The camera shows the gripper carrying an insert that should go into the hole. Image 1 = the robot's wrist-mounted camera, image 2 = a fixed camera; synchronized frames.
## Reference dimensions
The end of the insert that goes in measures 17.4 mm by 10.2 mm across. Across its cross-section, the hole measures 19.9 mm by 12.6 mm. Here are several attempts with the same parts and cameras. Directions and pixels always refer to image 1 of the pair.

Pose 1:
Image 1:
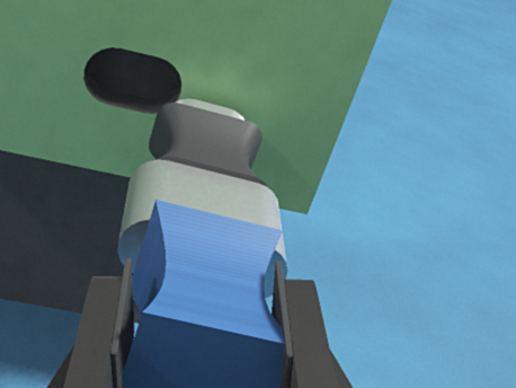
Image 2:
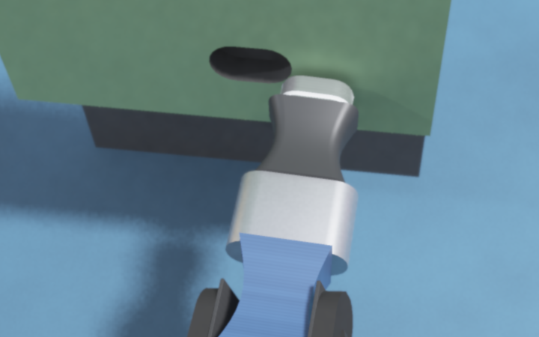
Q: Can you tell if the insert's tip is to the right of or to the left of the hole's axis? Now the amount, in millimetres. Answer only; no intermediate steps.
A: right, 14.8 mm
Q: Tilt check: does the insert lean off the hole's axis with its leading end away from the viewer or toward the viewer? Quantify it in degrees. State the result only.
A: toward, 1°
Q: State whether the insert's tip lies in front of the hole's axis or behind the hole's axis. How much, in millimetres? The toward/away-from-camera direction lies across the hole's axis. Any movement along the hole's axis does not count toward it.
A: behind, 8.4 mm

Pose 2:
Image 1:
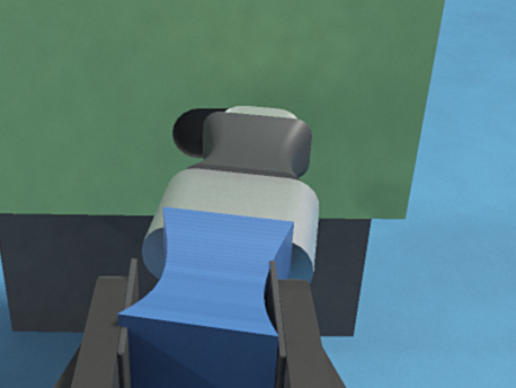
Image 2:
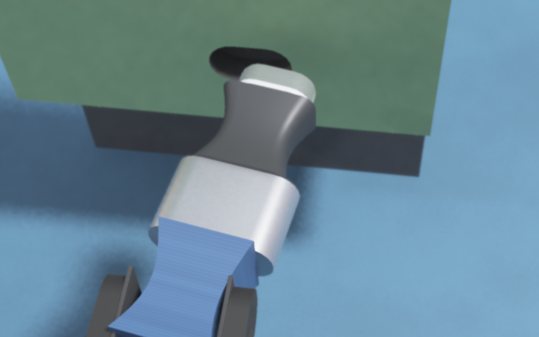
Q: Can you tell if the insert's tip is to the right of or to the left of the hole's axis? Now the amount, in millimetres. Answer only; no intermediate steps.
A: right, 9.2 mm
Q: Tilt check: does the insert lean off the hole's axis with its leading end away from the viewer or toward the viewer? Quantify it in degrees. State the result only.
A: away, 1°
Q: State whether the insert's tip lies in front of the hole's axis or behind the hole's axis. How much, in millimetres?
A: in front, 5.6 mm

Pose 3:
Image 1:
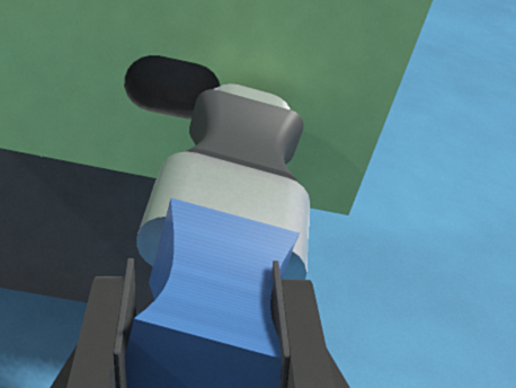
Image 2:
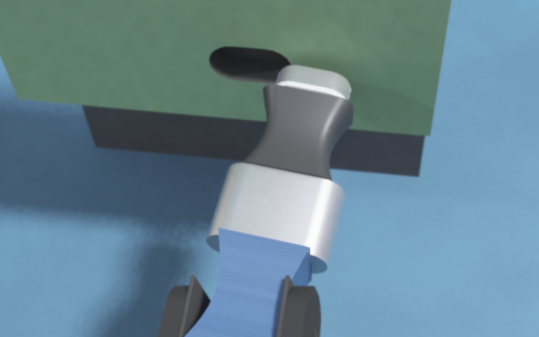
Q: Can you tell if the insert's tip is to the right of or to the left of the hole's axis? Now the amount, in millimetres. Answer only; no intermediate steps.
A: right, 15.5 mm
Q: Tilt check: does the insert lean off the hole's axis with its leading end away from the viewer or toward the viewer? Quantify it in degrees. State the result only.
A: toward, 4°
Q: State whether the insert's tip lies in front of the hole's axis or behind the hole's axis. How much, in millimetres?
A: behind, 3.5 mm

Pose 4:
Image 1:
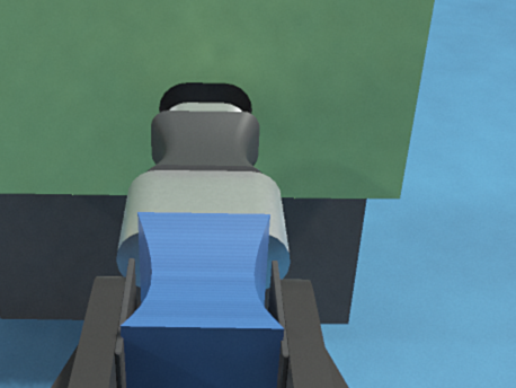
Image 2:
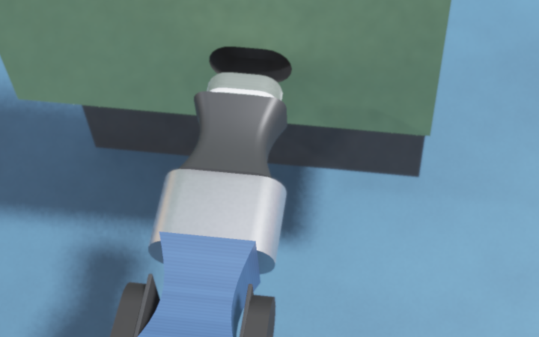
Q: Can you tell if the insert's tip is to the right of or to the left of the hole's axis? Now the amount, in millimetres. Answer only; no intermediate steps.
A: 0.0 mm
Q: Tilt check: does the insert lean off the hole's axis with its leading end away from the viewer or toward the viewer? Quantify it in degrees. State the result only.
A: 0°
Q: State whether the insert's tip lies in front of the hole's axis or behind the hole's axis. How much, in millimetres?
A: 0.0 mm

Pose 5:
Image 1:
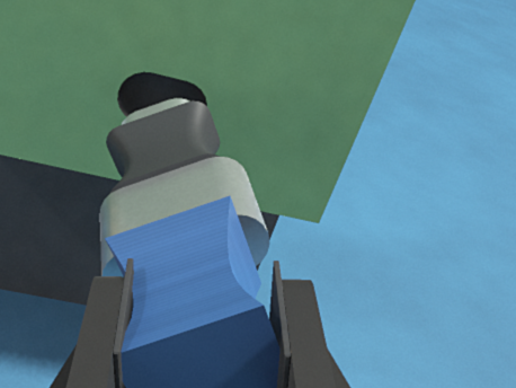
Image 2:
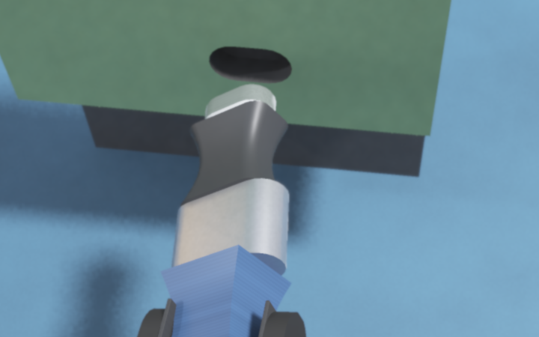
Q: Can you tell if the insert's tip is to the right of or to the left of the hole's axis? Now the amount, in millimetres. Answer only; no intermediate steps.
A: left, 0.3 mm
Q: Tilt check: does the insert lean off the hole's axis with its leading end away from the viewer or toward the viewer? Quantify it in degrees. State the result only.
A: 0°
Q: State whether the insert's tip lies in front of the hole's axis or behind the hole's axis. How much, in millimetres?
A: in front, 0.5 mm

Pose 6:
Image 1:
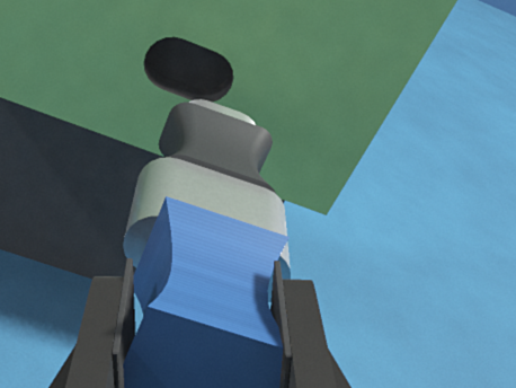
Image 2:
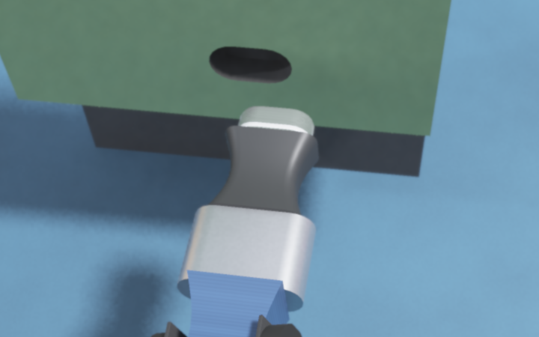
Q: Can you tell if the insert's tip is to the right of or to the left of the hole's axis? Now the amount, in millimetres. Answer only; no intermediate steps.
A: right, 6.0 mm
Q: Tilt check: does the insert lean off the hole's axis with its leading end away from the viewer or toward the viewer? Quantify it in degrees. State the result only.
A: 0°
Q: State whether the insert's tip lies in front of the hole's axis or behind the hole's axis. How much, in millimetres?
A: behind, 6.8 mm
